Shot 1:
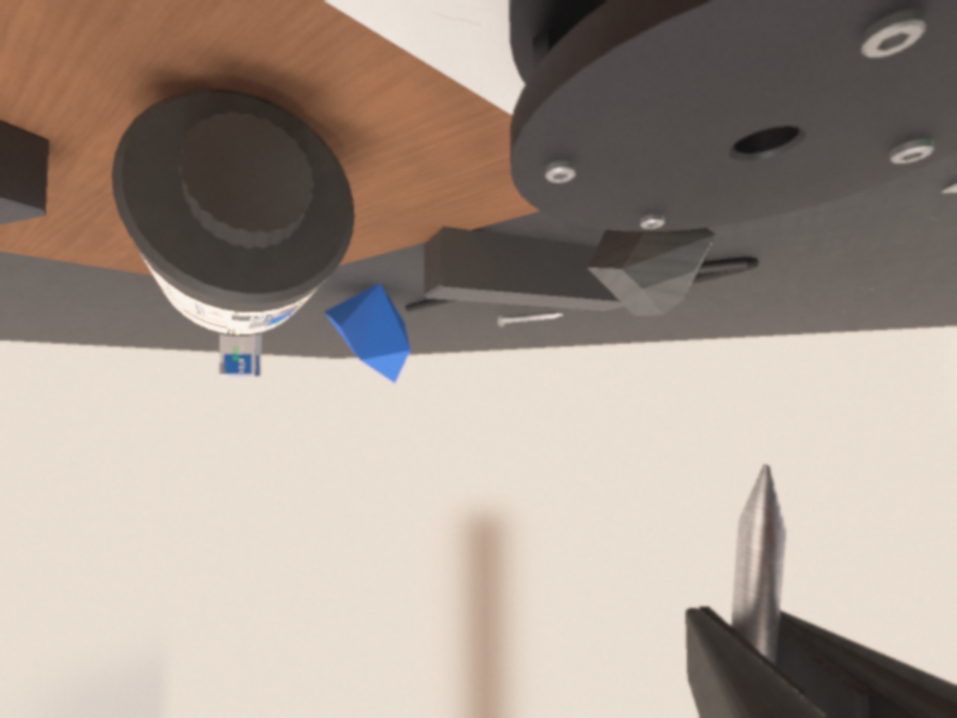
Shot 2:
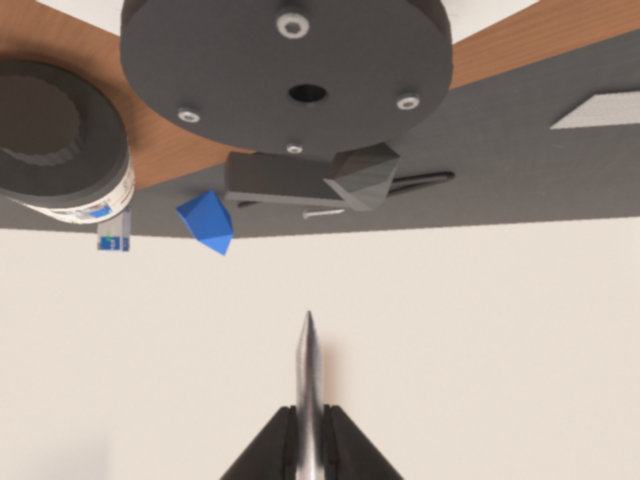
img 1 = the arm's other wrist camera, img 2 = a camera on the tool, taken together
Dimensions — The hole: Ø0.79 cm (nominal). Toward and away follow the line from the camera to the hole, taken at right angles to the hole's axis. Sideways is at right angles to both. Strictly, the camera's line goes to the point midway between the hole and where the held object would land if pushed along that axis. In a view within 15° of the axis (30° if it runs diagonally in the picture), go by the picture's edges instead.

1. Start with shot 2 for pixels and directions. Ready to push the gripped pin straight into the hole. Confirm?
No. Tilt the gripped pin's rear end 10° towards the camera, pivoting on its tip. Shift the gripped pin 3 mm towards the camera. Then guide it straight in.
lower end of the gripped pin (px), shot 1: x=766, y=465
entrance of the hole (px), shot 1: x=765, y=144
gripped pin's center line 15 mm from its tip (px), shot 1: x=758, y=565
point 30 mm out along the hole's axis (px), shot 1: x=774, y=357
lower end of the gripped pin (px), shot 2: x=308, y=311
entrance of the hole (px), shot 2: x=307, y=96
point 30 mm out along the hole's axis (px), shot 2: x=308, y=239
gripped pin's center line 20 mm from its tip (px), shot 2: x=309, y=399
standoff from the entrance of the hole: 45 mm
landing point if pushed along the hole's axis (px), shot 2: x=308, y=103
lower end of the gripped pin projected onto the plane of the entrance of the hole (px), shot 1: x=753, y=154
